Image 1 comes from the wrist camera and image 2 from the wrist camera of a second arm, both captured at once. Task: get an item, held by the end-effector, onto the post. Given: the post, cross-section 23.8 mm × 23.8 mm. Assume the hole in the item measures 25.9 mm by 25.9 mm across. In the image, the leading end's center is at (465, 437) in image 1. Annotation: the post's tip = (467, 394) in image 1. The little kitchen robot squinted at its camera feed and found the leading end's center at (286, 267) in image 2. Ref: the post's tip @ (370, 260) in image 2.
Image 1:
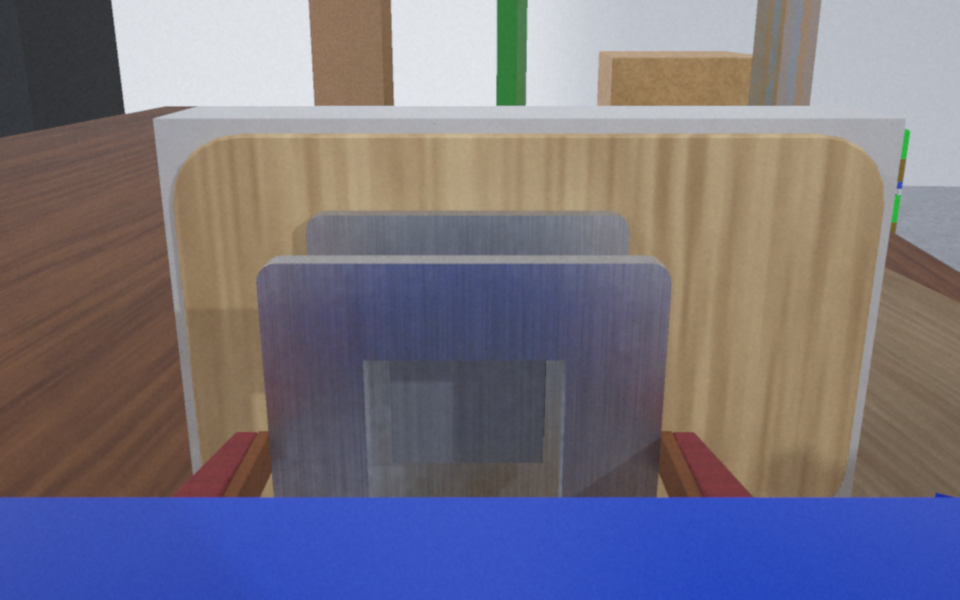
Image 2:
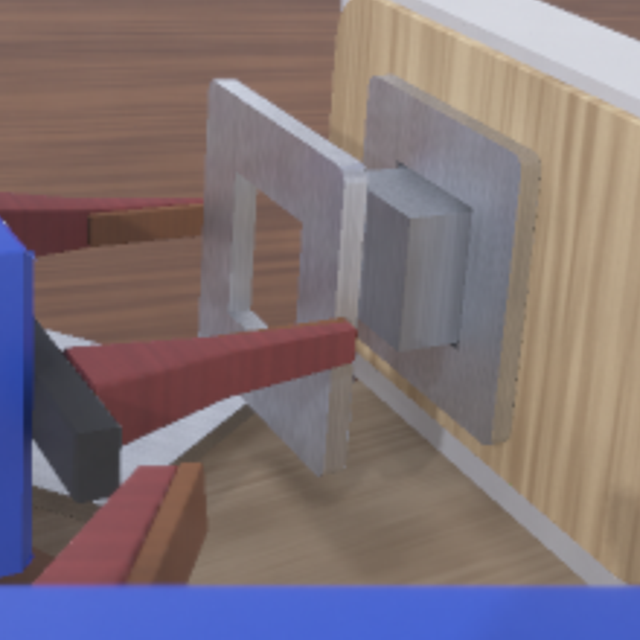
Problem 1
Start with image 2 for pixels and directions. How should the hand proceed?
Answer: It's lined up and straight, so guide it straight on.
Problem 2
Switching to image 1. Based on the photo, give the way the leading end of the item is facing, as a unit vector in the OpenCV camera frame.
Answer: [0.00, -0.30, 0.95]
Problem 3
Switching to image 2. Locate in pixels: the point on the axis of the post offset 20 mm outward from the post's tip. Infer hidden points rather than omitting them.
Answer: (261, 274)
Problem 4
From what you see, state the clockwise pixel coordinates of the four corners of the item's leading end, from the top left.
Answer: (231, 75), (370, 167), (346, 477), (218, 348)
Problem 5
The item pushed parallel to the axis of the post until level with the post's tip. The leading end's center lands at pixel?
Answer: (370, 257)
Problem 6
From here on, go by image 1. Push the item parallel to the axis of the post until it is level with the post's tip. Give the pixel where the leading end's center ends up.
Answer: (467, 390)
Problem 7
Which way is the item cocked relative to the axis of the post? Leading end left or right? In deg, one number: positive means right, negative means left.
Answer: 0
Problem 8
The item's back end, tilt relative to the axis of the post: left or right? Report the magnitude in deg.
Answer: 0 degrees
